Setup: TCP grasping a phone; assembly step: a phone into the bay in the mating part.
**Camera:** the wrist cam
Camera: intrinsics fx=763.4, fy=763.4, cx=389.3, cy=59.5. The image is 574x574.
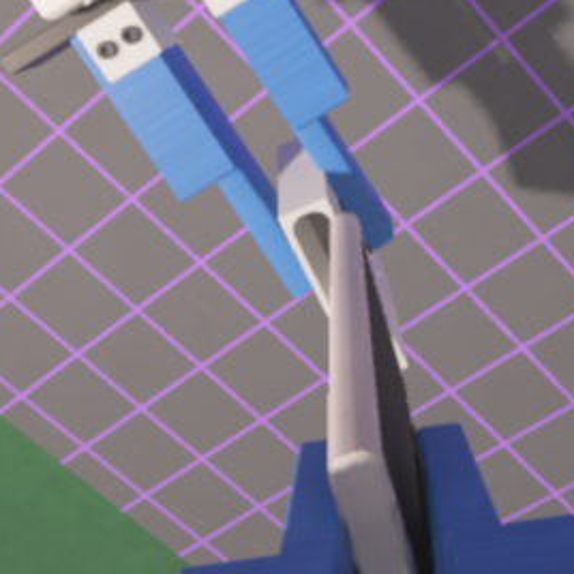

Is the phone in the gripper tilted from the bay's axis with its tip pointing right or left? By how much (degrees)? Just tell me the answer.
2° right
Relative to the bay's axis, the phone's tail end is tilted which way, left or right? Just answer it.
Left
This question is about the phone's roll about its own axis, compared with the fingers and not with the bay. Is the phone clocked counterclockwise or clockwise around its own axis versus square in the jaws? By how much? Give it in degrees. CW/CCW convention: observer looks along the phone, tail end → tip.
10° counterclockwise
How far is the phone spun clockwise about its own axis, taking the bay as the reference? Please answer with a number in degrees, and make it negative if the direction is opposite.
8
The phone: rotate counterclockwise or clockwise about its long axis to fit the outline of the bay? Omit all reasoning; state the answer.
Counterclockwise
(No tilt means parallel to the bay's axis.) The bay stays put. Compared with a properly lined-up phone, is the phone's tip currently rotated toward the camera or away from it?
The tip is rotated 10° away from the camera.
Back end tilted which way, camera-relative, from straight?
Toward the camera.
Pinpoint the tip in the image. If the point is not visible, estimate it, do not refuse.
(368, 304)
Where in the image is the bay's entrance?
(346, 296)
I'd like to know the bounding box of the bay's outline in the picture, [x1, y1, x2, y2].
[294, 211, 394, 374]
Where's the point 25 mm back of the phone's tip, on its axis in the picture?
(373, 348)
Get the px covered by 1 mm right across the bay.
3.5
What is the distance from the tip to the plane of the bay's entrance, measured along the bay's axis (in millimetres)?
5
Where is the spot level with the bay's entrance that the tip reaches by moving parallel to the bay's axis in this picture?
(366, 293)
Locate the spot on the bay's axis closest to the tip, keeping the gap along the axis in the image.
(348, 306)
